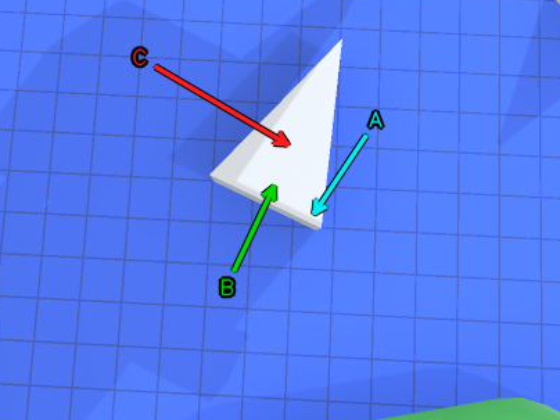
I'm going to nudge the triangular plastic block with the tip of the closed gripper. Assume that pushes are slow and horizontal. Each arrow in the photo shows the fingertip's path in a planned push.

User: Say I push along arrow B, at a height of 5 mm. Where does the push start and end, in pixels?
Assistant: From (234, 270) to (273, 187)

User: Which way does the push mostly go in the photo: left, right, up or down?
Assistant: up

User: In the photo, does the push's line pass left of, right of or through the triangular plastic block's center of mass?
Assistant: Through it

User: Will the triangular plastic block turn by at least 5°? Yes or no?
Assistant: No
